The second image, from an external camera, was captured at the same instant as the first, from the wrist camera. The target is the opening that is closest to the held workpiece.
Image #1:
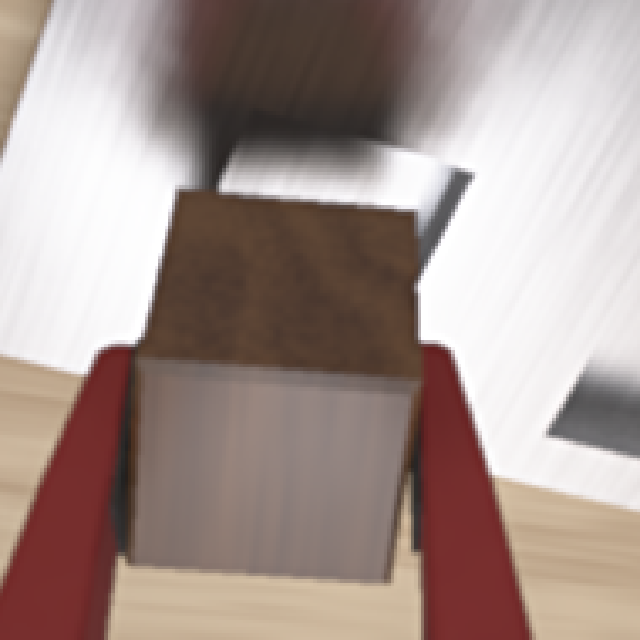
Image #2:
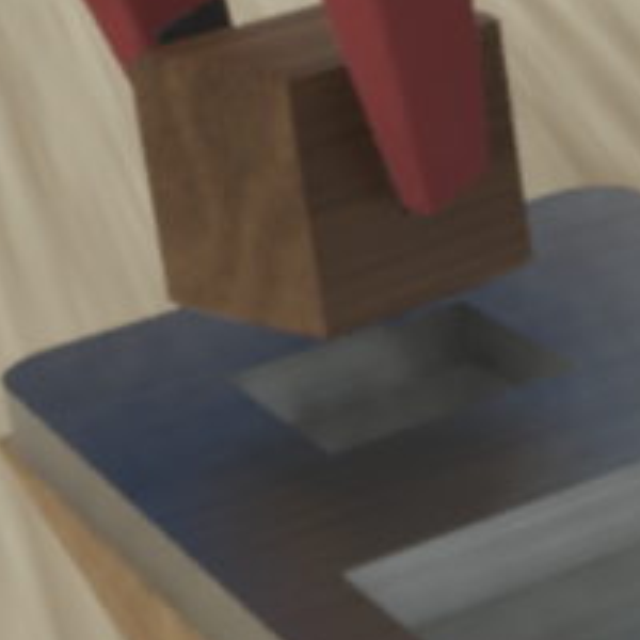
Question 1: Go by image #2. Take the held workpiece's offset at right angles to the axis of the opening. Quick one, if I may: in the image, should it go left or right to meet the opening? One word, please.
right
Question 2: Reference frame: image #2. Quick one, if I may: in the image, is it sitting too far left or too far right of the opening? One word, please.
left
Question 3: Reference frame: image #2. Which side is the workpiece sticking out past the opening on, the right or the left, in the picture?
left
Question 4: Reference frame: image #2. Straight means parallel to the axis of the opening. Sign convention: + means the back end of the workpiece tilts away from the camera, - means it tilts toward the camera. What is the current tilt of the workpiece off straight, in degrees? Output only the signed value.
+3
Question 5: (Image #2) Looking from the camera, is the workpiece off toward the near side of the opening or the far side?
Far side
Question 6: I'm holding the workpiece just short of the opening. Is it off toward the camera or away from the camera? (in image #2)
It's off away from the camera.
